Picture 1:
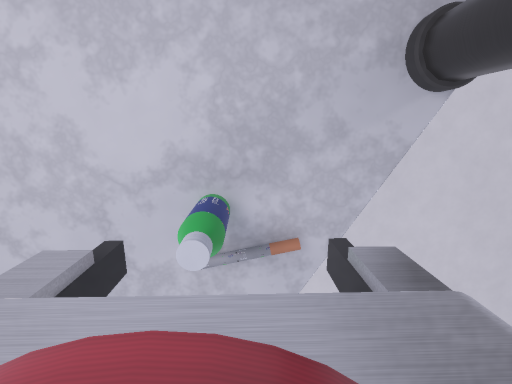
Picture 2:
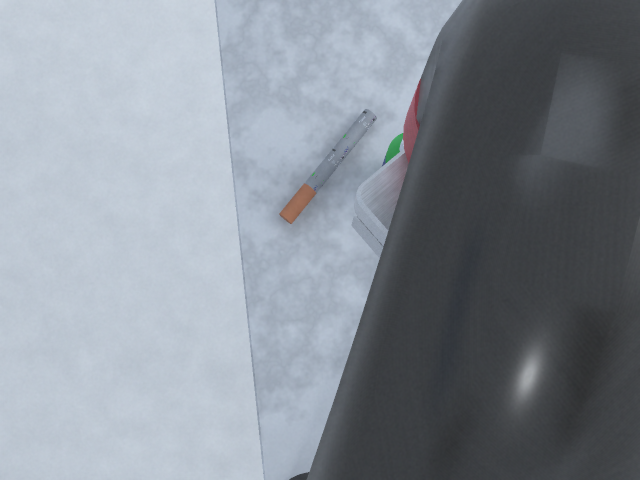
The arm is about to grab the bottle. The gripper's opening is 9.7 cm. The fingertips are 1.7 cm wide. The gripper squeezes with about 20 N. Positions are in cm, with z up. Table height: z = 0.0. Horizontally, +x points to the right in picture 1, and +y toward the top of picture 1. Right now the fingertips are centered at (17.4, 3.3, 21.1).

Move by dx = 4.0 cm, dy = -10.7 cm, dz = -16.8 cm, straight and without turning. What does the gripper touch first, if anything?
The bottle

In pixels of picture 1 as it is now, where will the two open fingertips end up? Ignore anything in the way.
(233, 271) and (312, 270)

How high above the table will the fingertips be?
4.3 cm

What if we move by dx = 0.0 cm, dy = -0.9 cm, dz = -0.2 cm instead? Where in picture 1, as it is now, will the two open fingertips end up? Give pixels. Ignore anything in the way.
(130, 270) and (324, 267)

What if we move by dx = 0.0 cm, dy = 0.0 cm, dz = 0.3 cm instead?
(124, 257) and (328, 255)

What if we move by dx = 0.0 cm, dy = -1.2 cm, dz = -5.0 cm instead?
(162, 237) and (303, 236)

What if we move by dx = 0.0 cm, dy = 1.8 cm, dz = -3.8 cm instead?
(152, 198) and (309, 197)

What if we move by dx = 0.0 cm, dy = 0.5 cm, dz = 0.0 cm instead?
(125, 245) and (327, 243)

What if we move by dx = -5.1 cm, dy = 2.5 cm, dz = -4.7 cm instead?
(74, 186) and (227, 185)

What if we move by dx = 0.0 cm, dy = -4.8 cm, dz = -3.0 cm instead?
(156, 302) and (308, 299)

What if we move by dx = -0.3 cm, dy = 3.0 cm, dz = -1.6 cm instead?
(129, 188) and (315, 187)
